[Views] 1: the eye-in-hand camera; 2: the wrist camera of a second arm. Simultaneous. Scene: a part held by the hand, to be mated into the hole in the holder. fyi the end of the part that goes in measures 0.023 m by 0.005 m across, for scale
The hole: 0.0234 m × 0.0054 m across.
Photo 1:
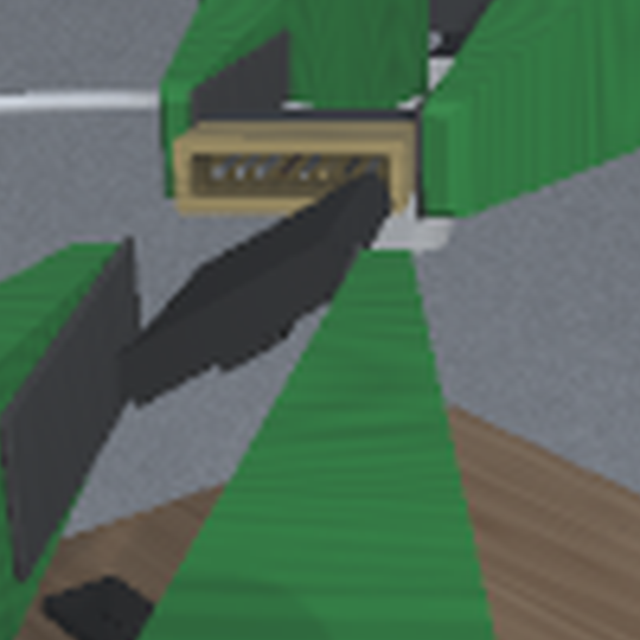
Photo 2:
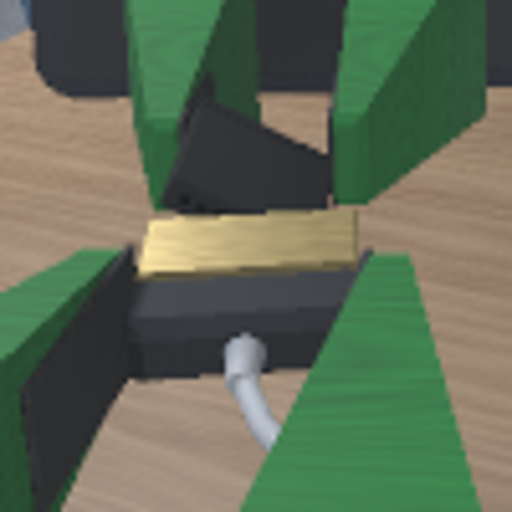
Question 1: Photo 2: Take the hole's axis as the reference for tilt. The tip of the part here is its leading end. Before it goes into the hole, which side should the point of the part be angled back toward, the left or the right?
It should be angled back toward the right.
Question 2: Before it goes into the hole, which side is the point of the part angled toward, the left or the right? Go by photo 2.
It's angled toward the left.
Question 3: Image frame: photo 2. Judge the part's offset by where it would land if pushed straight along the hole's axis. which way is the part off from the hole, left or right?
left
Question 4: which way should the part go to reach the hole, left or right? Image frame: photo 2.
right
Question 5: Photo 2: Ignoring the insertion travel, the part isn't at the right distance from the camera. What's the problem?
It's too far from the camera.
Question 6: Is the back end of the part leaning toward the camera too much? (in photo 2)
No
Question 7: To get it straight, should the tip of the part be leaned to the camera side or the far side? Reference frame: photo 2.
Lean it 2.8° to the far side.
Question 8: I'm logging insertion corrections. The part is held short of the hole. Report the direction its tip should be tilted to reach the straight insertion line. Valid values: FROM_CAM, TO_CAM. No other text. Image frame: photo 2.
FROM_CAM
